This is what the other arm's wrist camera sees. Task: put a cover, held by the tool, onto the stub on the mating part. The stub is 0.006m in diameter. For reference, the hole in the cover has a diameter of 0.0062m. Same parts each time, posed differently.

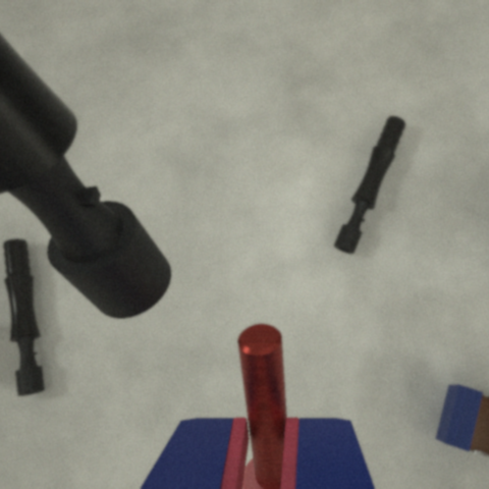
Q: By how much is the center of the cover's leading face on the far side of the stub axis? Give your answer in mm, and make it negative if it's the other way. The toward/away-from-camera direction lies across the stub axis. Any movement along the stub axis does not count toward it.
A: 12.1

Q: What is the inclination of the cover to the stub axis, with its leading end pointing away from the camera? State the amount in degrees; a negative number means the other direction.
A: 17.5
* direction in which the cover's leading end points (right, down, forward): [0.14, 0.57, 0.81]
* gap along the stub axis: 3.8 mm

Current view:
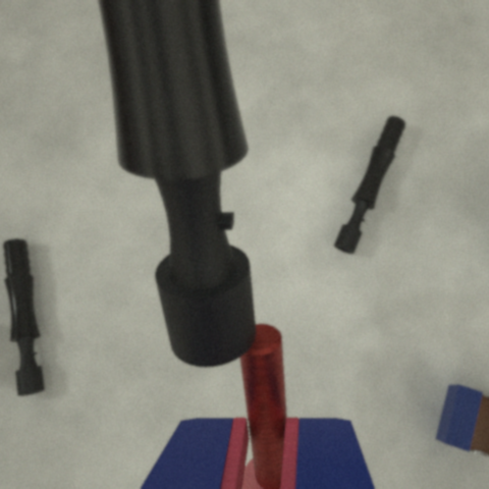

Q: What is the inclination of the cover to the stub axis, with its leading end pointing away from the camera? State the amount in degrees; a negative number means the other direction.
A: 0.9
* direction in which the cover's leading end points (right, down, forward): [-0.01, 0.83, 0.56]
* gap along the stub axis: 0.2 mm

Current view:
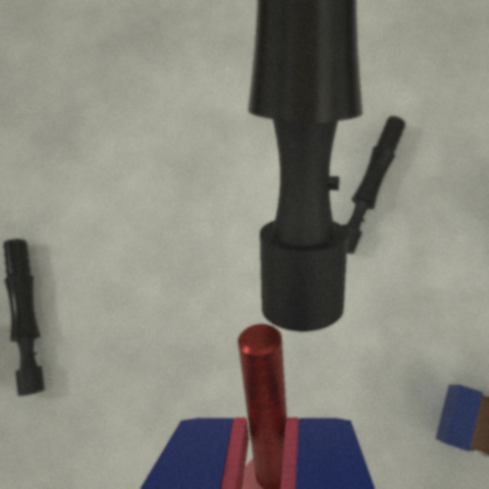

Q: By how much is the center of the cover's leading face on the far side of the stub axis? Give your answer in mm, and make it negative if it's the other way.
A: 2.2

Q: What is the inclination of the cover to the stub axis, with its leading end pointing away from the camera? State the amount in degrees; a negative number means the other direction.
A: -8.6
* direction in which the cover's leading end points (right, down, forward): [-0.03, 0.91, 0.42]
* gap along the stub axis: 2.2 mm
